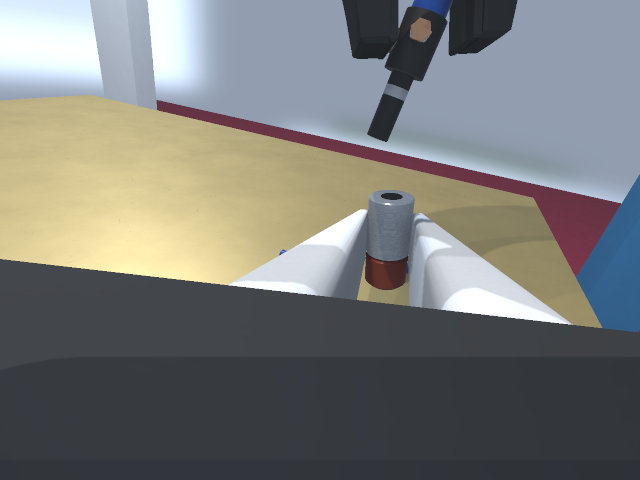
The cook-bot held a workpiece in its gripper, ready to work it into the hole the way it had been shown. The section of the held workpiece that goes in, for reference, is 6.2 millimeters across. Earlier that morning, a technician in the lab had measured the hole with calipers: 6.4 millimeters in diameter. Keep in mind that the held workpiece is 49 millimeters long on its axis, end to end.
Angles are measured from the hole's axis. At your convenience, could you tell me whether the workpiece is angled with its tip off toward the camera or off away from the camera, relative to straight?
Toward
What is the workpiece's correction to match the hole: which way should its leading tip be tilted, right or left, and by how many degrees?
Right, 20 degrees
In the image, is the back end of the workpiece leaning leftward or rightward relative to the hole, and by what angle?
Rightward, 20°
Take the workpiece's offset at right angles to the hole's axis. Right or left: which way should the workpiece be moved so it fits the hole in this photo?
right
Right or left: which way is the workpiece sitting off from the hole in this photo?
left
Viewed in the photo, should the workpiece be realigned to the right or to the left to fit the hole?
Right
